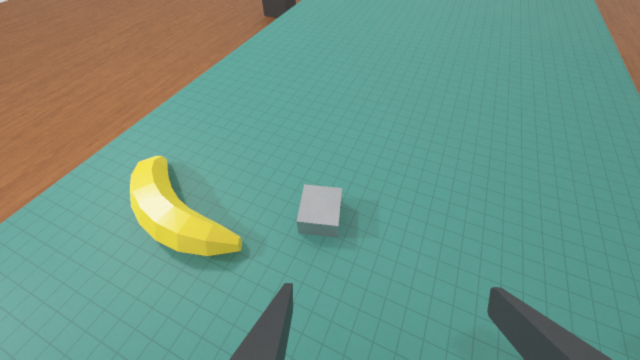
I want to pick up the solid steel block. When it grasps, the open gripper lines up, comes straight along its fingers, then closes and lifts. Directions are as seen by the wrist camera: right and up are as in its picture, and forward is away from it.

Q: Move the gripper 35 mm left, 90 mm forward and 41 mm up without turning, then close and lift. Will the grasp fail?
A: No
